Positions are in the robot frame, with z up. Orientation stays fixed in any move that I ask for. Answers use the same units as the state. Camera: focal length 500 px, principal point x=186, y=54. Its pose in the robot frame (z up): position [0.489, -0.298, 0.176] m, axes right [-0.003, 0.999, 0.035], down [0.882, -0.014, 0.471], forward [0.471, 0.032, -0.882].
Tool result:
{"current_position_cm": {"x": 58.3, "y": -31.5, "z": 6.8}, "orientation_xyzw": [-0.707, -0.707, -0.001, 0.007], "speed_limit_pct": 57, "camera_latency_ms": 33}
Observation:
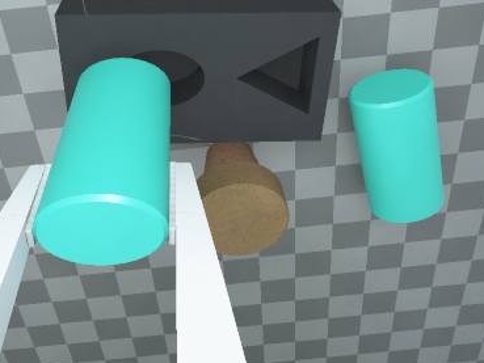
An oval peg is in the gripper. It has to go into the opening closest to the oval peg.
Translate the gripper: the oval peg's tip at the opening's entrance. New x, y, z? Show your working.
Now at {"x": 58.3, "y": -31.5, "z": 6.8}
Move by {"x": 0.0, "y": 1.2, "z": -0.4}
x: 58.3 + 0.0 = 58.3
y: -31.5 + 1.2 = -30.3
z: 6.8 - 0.4 = 6.4
Answer: {"x": 58.3, "y": -30.3, "z": 6.4}
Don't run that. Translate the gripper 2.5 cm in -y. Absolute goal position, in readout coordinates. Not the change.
{"x": 58.3, "y": -34.0, "z": 6.8}
